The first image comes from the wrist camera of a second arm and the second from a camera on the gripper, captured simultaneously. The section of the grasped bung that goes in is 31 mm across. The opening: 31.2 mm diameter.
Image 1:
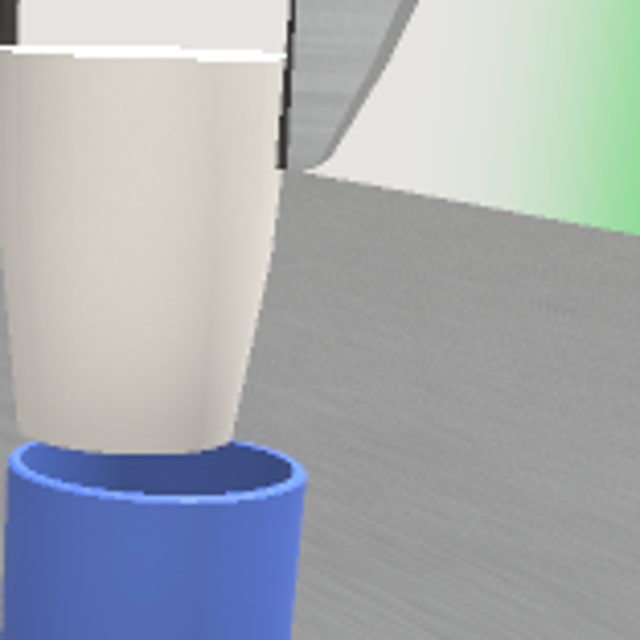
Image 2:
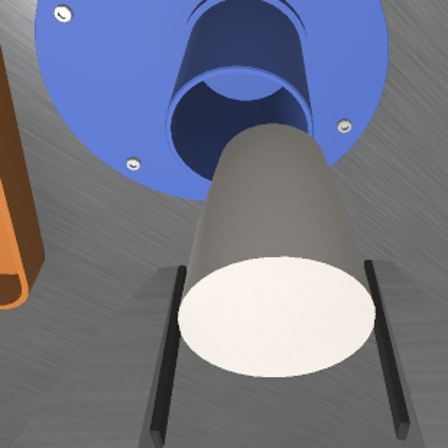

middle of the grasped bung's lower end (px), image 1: (124, 431)
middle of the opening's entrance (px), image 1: (156, 462)
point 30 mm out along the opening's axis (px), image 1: (174, 186)
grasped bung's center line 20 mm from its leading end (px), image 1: (134, 257)
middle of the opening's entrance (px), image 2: (239, 134)
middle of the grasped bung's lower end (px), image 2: (272, 168)
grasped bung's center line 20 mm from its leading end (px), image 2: (274, 229)
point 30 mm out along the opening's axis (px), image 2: (233, 228)
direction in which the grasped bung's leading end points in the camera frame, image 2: [-0.02, -0.58, 0.82]
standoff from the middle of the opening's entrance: 1.1 mm
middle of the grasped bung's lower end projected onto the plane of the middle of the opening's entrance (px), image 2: (272, 165)
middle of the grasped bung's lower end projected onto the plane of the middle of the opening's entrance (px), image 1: (123, 439)

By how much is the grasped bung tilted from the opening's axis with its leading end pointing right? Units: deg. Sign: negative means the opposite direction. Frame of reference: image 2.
0.0

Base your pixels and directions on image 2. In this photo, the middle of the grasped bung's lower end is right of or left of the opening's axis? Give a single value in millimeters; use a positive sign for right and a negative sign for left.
7.7

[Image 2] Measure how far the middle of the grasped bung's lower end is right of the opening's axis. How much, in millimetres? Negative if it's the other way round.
7.7

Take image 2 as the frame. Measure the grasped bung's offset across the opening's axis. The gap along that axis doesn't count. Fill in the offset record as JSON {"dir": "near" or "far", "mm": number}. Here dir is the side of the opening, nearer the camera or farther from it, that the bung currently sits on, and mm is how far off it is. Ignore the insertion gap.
{"dir": "far", "mm": 9.0}

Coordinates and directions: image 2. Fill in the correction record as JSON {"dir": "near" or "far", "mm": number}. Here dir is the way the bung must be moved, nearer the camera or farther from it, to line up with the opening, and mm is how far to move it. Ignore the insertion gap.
{"dir": "near", "mm": 9.0}

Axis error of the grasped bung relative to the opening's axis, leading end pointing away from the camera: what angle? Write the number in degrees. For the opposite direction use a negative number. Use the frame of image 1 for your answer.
0.0
